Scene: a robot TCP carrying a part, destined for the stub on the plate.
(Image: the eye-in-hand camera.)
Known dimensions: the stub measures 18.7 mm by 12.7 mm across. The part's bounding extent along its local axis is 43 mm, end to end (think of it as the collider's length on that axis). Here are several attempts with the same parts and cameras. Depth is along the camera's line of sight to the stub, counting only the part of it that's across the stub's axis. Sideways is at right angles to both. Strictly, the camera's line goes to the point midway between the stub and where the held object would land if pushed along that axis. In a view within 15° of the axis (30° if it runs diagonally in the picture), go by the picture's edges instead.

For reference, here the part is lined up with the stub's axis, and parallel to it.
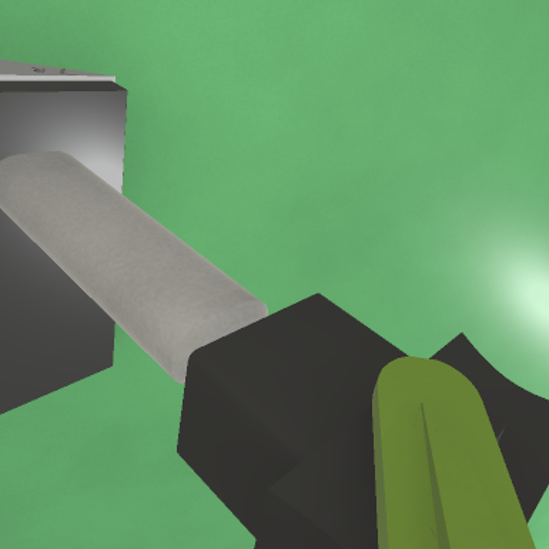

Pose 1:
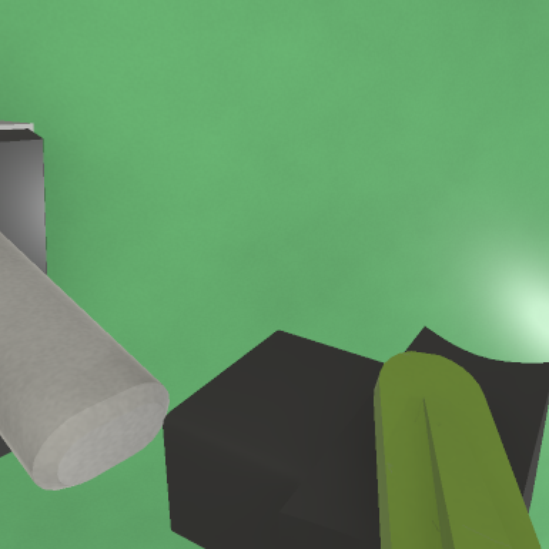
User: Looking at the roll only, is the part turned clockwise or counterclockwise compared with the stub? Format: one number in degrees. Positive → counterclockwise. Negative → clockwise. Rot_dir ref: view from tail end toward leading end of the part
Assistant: 0
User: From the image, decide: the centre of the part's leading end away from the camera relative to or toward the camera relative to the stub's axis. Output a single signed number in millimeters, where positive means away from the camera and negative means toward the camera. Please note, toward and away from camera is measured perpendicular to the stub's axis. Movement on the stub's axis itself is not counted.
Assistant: 7
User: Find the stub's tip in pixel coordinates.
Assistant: (115, 442)
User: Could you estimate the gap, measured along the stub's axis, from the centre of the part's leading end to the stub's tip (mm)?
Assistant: 7

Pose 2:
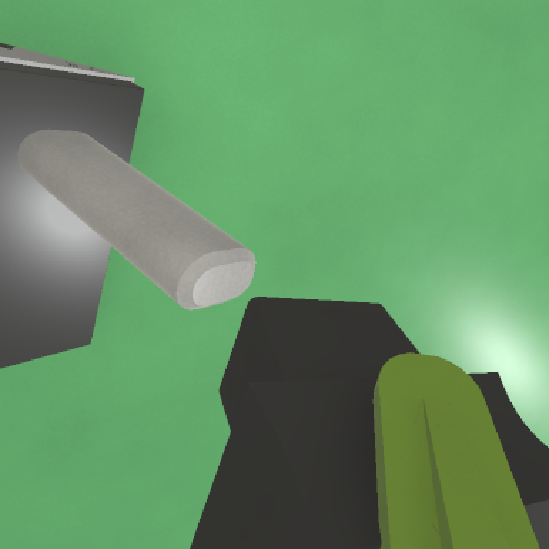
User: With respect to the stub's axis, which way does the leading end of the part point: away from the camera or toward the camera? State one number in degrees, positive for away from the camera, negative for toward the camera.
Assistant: 20
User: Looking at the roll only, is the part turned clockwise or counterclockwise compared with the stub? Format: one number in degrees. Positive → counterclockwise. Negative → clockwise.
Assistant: -1
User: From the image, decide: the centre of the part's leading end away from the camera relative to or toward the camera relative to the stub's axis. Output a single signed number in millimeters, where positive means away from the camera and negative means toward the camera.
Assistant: -2
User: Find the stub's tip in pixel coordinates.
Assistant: (225, 283)
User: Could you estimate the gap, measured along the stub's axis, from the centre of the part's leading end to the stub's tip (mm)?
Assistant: 23

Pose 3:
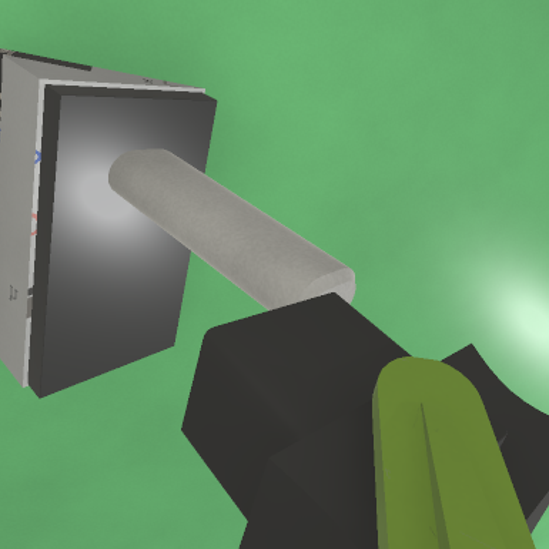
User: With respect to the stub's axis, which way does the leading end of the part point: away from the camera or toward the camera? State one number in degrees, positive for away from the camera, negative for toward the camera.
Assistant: 3
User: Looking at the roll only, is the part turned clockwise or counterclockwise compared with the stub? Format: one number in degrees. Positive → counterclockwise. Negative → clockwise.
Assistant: -1
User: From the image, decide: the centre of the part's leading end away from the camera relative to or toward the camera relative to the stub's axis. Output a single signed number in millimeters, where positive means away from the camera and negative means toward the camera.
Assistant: -18
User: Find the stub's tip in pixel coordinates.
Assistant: (332, 304)
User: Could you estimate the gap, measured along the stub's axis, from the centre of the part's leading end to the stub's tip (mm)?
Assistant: 5

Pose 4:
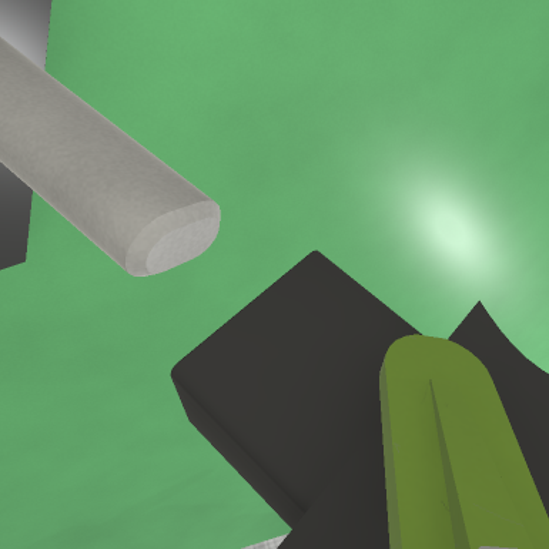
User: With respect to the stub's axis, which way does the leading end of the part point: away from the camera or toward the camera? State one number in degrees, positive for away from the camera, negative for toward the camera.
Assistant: 2
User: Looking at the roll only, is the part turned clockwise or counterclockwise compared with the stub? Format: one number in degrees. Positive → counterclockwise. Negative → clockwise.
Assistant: 24
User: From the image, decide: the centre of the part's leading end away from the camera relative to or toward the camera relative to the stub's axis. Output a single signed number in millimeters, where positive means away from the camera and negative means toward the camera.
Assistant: -3
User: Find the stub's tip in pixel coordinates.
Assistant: (185, 244)
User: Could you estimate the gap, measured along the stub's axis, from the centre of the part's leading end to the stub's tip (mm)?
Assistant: 20

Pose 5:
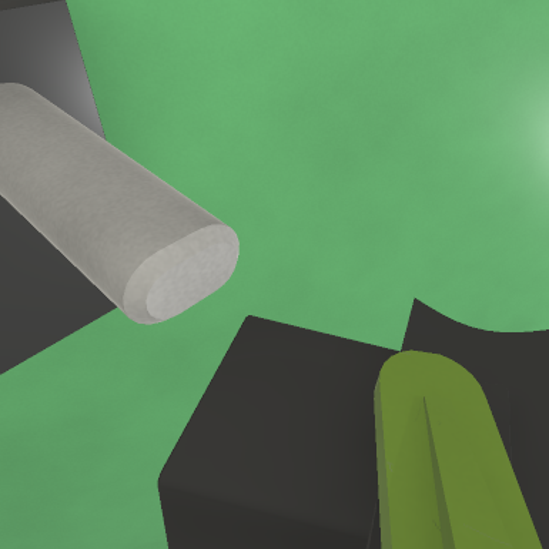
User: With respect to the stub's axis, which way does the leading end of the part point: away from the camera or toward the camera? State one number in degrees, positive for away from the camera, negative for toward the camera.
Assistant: -15
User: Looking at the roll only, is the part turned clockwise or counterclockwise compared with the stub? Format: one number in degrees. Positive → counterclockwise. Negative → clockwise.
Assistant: -4
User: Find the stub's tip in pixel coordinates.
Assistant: (194, 280)
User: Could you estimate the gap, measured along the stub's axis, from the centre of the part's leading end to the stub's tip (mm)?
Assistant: 13
